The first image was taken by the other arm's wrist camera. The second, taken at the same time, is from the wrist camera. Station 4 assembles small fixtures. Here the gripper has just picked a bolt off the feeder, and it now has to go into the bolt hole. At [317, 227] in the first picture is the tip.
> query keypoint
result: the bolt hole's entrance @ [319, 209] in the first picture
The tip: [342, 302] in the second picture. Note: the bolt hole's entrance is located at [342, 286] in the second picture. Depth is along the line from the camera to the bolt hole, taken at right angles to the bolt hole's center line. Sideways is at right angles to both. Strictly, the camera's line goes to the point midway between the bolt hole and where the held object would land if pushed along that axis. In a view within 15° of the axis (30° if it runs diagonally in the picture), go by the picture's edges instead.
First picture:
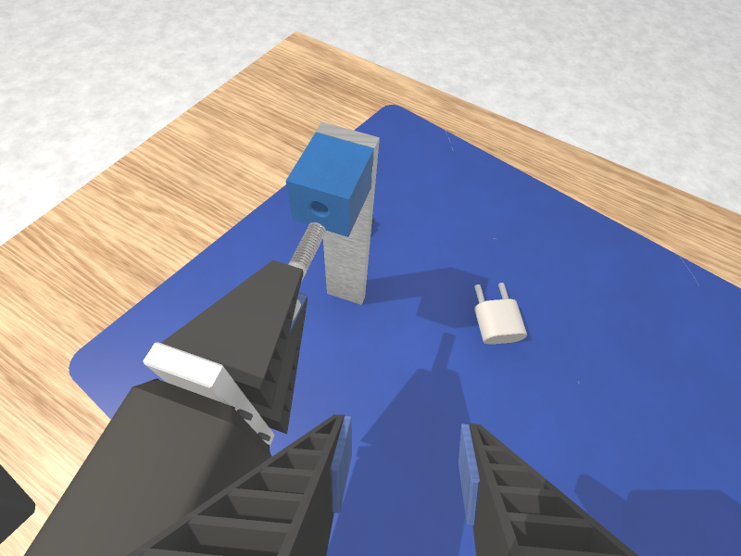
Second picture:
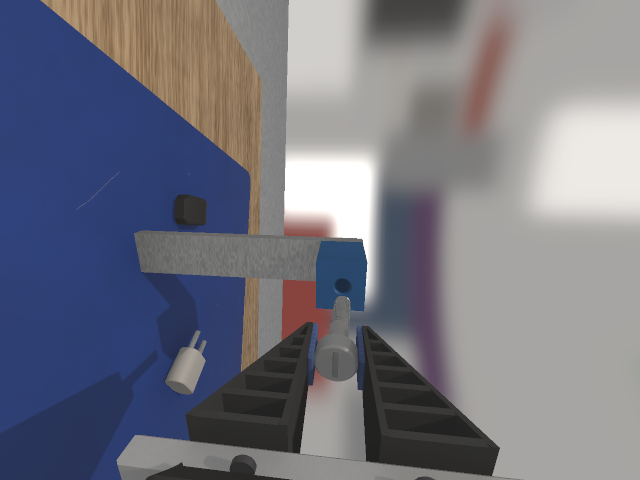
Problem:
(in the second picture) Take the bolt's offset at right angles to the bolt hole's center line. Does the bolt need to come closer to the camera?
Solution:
Yes.
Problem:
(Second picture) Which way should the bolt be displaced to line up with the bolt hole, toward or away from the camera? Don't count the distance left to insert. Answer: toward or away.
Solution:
toward
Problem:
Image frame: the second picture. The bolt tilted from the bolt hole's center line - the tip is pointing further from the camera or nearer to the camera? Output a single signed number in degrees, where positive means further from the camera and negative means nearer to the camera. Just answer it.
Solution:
1
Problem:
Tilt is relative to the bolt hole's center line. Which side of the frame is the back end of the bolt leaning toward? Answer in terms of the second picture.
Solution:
Left
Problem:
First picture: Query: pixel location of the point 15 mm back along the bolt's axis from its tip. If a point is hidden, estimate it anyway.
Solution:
[303, 256]
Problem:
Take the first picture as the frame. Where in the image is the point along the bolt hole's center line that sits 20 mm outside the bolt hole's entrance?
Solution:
[300, 244]
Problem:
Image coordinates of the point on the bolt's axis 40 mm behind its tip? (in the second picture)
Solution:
[335, 362]
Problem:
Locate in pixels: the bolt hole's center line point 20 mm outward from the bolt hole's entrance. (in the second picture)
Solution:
[342, 307]
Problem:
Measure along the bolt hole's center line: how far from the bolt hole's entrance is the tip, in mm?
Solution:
10 mm
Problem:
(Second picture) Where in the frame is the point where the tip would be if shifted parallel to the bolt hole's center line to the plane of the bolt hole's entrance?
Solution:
[342, 292]
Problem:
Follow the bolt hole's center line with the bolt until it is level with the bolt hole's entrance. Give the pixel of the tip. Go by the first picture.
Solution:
[326, 211]
